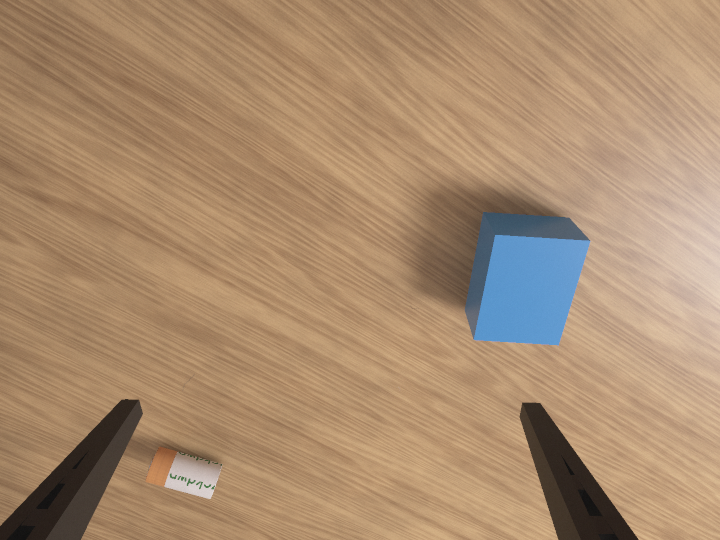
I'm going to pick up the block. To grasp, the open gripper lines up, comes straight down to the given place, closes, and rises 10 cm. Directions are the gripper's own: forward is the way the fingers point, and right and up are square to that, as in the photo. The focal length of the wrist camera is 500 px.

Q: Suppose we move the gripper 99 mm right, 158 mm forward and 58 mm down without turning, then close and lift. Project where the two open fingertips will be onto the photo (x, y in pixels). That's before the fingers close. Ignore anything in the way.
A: (445, 287) and (607, 288)

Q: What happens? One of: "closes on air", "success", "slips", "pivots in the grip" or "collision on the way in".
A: success

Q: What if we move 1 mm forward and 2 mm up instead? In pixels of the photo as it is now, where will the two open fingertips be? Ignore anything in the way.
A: (140, 398) and (521, 401)

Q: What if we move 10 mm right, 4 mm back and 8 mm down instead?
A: (182, 443) and (562, 447)

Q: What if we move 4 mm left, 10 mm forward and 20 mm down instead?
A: (156, 433) and (485, 437)
